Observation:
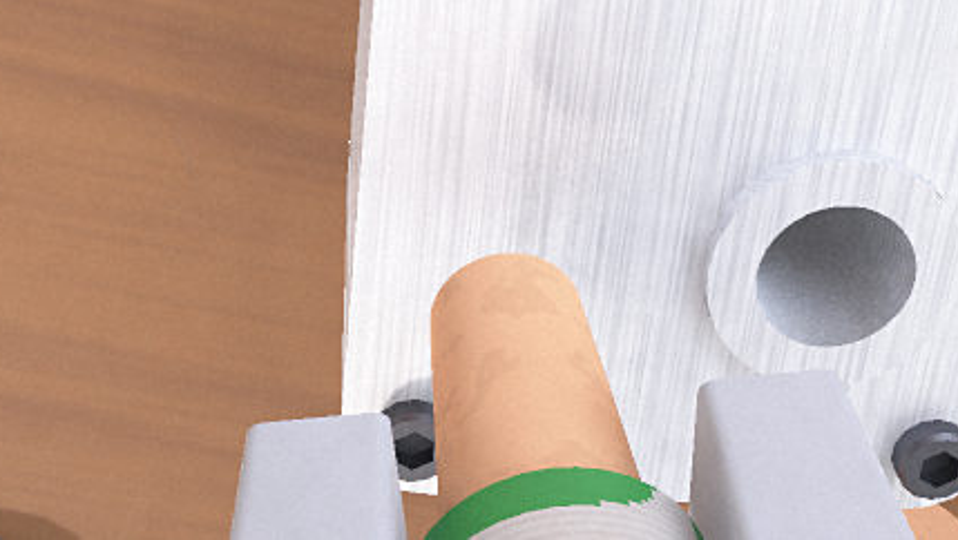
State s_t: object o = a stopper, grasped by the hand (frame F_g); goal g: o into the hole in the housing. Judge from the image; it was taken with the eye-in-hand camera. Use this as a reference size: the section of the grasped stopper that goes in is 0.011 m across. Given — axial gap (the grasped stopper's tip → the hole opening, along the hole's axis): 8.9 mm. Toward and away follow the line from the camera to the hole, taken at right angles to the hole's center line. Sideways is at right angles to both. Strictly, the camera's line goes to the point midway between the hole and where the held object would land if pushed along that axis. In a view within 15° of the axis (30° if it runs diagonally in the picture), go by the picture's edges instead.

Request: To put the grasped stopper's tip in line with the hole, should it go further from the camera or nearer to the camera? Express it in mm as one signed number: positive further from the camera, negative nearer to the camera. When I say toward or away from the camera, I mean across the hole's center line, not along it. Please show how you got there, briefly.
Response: Tip at (506, 319), hole at (836, 277)
Gap along the axis ≈ 8.9 mm
Pushed straight in, it lands at (494, 245)
Its miss has a component of 145.2 px nearer to the camera
Scale that way ≈ 11.9 px/mm
Offset = 145.2 / 11.9 = 12.2 mm
Final answer: 12.2
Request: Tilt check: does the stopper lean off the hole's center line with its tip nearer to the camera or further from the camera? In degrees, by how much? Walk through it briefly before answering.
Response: If it were straight, the stopper would be seen about 35° from end-on
It's seen about 35° from end-on
Its rear end leans 35 - 35 = 0°
Final answer: 0°
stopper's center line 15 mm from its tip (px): (536, 481)
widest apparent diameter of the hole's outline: 164 px
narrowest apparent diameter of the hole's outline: 136 px
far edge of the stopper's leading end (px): (531, 378)
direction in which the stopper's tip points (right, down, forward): [-0.07, -0.33, 0.94]
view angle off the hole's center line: 38°
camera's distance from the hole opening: 10.7 cm
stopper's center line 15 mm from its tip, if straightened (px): (532, 480)
